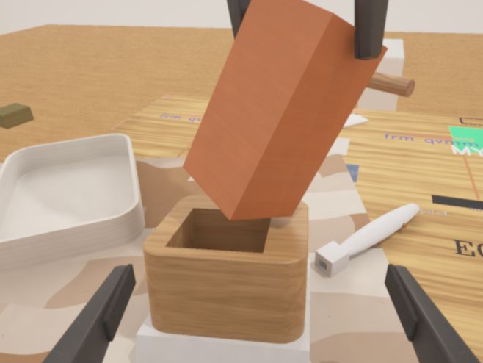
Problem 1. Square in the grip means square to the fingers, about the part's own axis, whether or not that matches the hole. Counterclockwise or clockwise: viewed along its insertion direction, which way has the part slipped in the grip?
It has slipped clockwise in the grip.
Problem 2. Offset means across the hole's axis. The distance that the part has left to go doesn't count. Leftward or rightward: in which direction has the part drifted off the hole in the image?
Rightward
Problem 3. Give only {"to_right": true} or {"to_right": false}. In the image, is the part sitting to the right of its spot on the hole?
{"to_right": true}
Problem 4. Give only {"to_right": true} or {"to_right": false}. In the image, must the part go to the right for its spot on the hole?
{"to_right": false}
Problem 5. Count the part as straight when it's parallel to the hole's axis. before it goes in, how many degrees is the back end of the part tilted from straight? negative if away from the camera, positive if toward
+7°
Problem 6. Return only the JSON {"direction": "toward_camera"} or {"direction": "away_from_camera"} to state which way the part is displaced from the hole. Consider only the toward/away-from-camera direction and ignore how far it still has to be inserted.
{"direction": "away_from_camera"}
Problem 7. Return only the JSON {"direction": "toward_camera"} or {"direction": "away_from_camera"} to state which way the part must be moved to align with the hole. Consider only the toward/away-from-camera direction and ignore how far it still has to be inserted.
{"direction": "toward_camera"}
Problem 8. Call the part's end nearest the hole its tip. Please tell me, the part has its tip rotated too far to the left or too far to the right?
Too far to the left.
